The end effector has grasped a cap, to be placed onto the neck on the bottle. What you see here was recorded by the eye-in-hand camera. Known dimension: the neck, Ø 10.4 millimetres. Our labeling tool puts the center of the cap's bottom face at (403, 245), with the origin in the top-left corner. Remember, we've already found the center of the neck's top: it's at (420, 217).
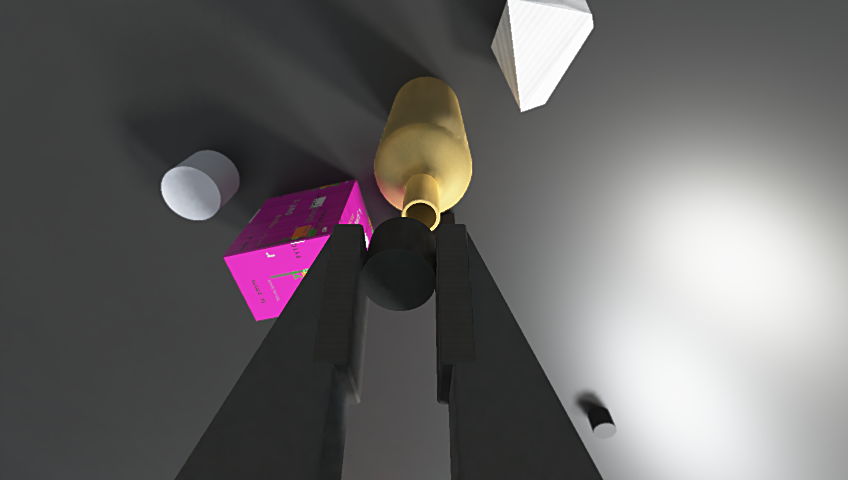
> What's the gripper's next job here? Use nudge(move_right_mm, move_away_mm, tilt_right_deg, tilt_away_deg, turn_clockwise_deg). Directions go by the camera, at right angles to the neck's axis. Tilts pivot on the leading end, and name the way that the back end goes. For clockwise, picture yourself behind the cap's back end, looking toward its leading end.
nudge(3.7, -0.6, 1, -1, 0)
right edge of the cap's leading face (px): (436, 248)
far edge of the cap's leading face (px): (401, 273)
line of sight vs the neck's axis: 26°
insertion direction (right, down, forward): [0.02, -0.48, 0.88]
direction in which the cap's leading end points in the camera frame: [0.03, -0.49, 0.87]
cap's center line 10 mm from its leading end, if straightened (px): (400, 268)
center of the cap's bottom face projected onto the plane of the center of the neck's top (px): (406, 218)
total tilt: 1°
